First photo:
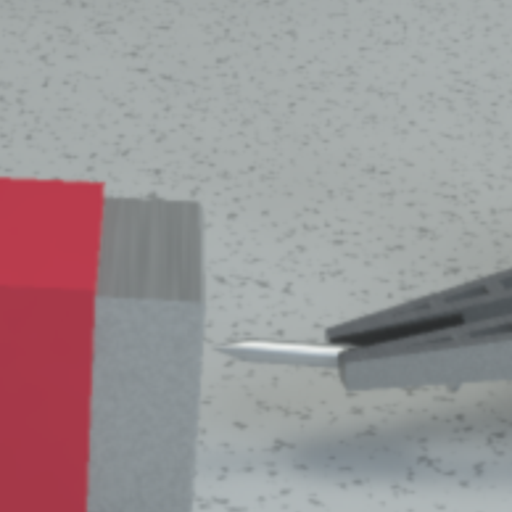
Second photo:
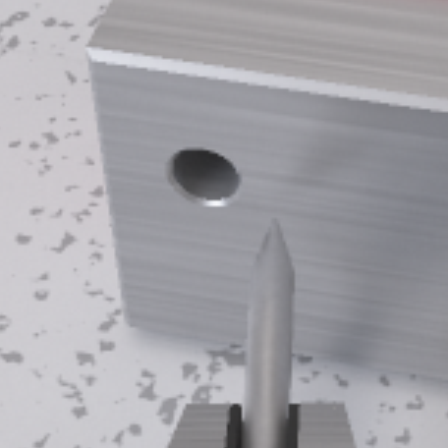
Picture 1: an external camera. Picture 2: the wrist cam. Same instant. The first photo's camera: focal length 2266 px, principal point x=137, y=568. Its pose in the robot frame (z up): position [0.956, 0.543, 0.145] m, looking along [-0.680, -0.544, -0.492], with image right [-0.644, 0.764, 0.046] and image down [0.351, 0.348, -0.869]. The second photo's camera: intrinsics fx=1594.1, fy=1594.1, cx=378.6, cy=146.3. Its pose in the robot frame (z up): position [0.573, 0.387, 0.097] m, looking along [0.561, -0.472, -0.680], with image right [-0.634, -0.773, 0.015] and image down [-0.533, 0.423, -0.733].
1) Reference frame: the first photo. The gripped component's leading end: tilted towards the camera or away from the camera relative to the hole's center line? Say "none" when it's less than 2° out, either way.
Towards

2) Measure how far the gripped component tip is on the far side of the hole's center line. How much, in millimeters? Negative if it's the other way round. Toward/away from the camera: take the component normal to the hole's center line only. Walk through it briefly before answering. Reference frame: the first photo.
The first photo: leading end at x=212, y=347, hole at x=200, y=354
The second photo: leading end at x=274, y=220, hole at x=204, y=178
Let g be the gap along the axis, d the offset away from the first photo's camera, and s the offset downward in the first photo
s ≈ -1.3 mm
In the first photo it looks 2.0 mm out along the axis: 1.0 g - 0.03 d = 2.0
In the second photo it looks 8.0 mm across the axis (right is positive): 1.0 d - 0.08 s = 8.0
Solving: g = 2.2 mm, d = 7.9 mm
So: 7.9
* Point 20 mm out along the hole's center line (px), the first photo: x=317, y=359
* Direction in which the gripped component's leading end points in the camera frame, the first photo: [-0.97, -0.04, -0.25]
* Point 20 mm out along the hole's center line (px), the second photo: x=142, y=327
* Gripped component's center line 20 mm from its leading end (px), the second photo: x=267, y=393
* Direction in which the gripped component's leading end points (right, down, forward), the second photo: [-0.01, -0.76, 0.65]
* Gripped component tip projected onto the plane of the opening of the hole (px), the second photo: x=280, y=204
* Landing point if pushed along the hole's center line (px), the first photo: x=199, y=346
